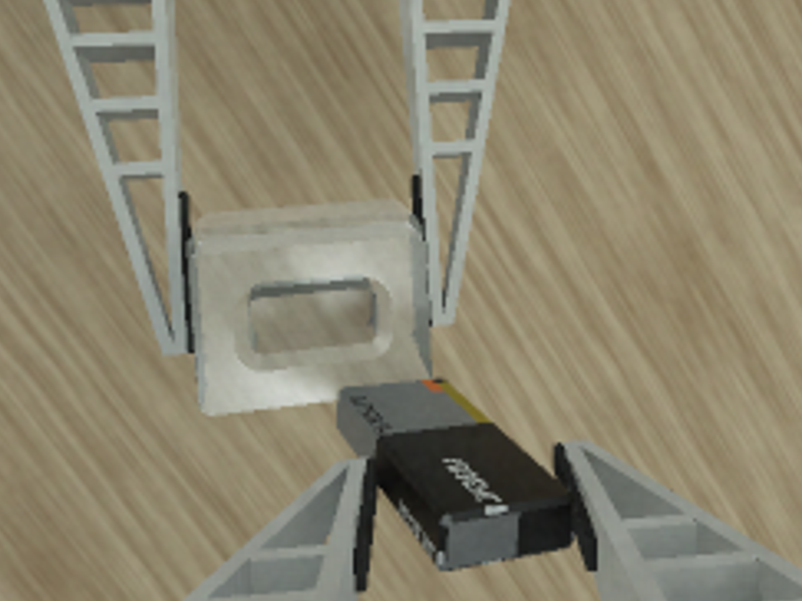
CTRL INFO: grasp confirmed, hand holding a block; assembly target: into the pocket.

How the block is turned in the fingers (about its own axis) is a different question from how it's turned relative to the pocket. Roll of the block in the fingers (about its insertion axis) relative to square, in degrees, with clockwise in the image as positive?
7°

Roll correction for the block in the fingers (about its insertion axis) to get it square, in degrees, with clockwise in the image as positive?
-7°

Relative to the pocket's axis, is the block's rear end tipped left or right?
right

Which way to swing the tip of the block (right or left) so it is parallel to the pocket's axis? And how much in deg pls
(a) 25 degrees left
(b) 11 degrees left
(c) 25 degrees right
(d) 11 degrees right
d

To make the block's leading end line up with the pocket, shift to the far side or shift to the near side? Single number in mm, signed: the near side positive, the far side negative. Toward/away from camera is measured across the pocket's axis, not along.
14.1

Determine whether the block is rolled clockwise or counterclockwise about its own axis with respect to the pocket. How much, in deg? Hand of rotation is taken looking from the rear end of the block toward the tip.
6 degrees clockwise

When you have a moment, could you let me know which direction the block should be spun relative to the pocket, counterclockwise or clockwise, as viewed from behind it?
Counterclockwise

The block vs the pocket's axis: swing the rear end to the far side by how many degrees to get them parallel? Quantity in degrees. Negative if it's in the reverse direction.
-5

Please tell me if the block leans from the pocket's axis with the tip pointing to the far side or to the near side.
near side
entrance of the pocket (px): x=314, y=324
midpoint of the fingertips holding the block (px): x=465, y=465
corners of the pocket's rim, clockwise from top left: x=246, y=302, x=377, y=289, x=380, y=345, x=250, y=359
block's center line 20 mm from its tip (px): x=441, y=457
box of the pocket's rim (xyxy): [246, 289, 380, 359]
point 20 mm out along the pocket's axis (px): x=321, y=366
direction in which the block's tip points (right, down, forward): [-0.43, -0.11, 0.90]
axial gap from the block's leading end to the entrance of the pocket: 2.6 mm
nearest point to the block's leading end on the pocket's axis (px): x=315, y=329
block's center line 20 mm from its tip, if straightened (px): x=410, y=455
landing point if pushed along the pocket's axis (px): x=389, y=396
